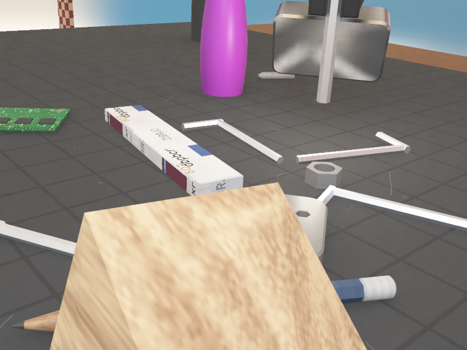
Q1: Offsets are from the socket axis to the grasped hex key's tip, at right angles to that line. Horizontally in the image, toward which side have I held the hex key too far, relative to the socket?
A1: The right.

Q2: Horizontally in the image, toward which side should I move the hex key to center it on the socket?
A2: The left.

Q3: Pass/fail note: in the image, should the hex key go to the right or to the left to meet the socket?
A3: To the left

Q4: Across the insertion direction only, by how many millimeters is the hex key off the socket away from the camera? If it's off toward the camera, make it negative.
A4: +10.8 mm
